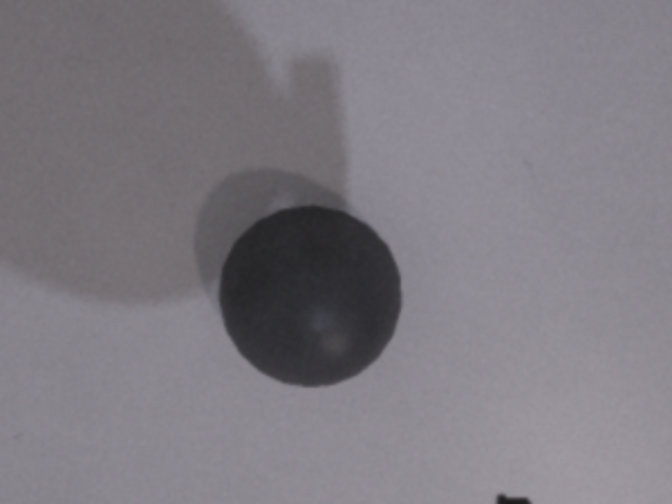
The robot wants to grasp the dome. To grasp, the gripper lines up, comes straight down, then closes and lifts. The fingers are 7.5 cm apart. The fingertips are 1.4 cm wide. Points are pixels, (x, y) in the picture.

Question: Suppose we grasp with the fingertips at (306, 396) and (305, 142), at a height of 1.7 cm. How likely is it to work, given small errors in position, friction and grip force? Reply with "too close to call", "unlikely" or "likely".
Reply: too close to call
